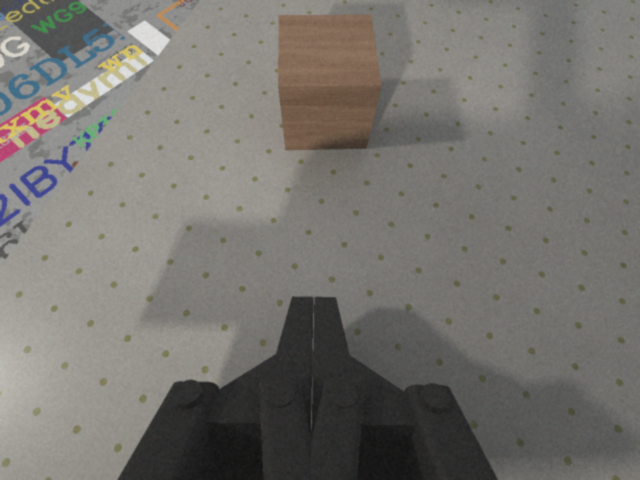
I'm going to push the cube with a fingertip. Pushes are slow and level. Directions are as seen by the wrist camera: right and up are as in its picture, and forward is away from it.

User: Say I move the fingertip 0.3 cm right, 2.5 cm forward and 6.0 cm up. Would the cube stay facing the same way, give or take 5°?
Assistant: Yes.

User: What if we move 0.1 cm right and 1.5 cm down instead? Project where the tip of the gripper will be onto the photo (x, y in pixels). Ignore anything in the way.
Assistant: (318, 390)

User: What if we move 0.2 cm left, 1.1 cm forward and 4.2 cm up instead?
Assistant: (308, 171)

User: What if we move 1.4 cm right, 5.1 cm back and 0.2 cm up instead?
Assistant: (438, 440)

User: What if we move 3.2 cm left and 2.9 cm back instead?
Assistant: (119, 373)
